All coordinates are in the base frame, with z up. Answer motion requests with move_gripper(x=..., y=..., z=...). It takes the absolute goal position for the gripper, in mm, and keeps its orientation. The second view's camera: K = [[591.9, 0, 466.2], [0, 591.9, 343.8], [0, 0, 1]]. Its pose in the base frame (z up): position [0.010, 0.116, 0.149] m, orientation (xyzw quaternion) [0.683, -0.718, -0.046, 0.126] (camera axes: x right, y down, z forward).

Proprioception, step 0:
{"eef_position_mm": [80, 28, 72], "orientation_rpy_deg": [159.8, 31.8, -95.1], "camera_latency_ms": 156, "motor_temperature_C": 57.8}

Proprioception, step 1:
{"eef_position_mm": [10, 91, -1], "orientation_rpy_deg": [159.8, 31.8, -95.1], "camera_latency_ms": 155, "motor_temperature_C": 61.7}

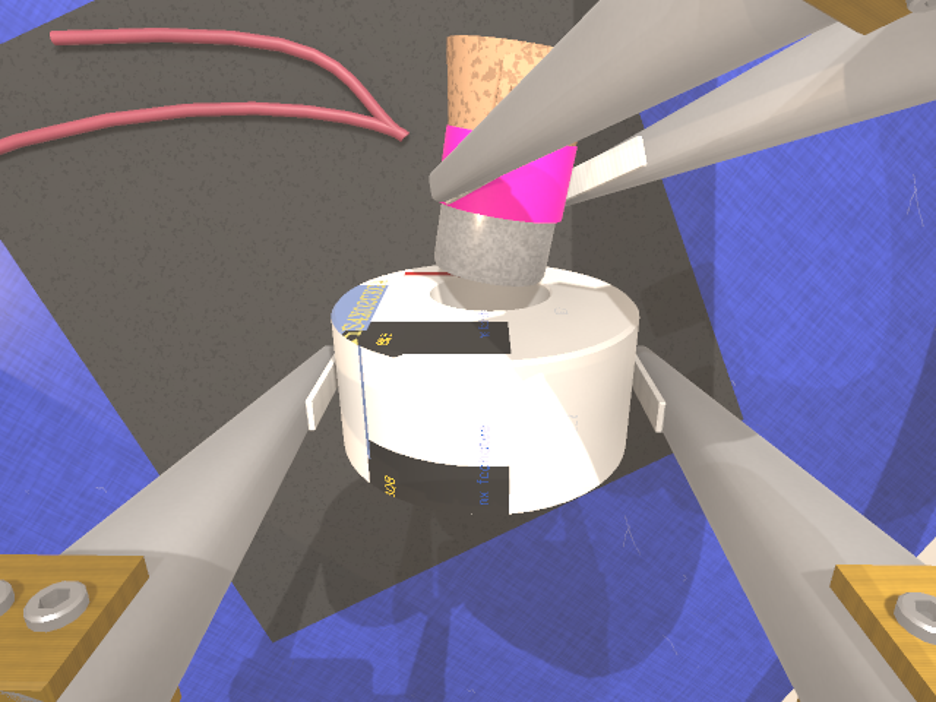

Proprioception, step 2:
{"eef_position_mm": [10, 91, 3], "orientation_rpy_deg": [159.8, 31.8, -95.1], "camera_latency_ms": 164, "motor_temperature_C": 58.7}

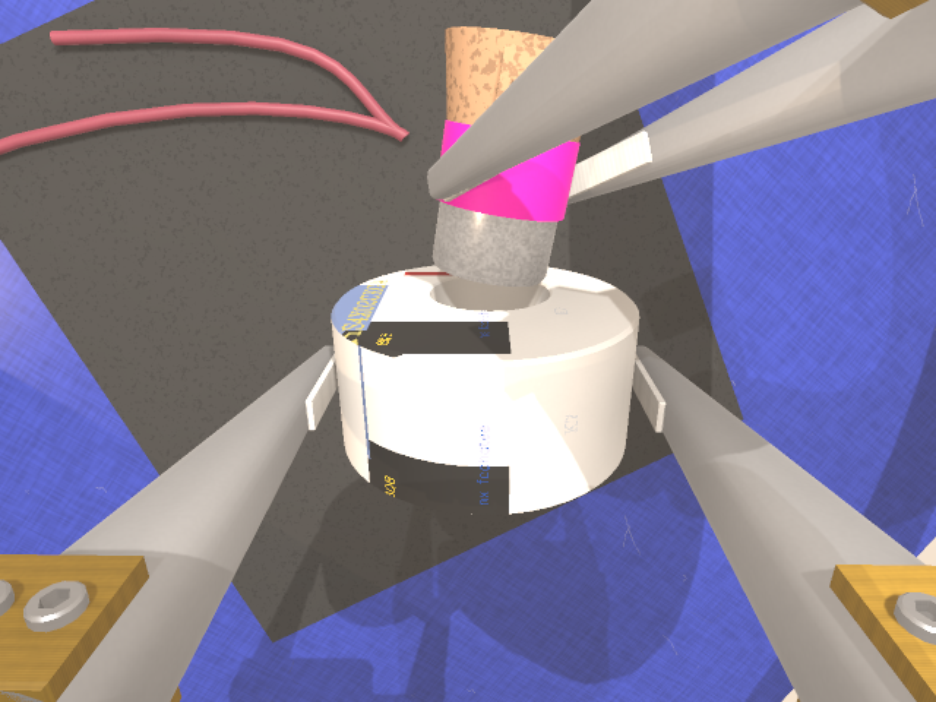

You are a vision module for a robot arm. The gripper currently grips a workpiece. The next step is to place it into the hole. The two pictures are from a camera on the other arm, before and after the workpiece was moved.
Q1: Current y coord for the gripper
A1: 91
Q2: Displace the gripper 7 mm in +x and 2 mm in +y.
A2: move_gripper(x=17, y=93, z=3)
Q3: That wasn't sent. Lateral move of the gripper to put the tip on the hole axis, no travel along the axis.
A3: move_gripper(x=9, y=91, z=8)
